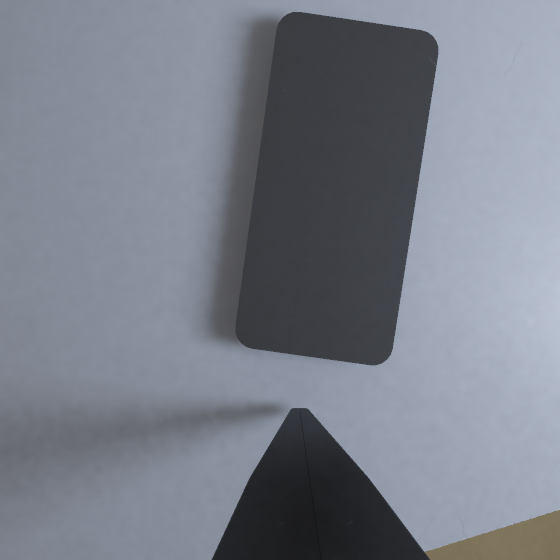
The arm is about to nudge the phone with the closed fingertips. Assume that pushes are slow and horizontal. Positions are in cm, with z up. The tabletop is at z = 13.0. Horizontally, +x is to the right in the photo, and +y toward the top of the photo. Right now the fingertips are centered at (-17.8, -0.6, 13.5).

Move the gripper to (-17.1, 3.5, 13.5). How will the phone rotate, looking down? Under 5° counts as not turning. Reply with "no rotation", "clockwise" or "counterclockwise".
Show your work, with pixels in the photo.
The push goes from (299, 411) to (314, 321).
In the photo, it goes mostly up.
The center of mass is at (334, 193).
The push's line passes through the center of mass.
Pushing up, through the center of mass, slides it with almost no turn.
Answer: no rotation

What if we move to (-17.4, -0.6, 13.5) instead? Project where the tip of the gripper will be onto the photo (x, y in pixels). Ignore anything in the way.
(306, 411)

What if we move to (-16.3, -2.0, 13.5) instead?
(330, 440)
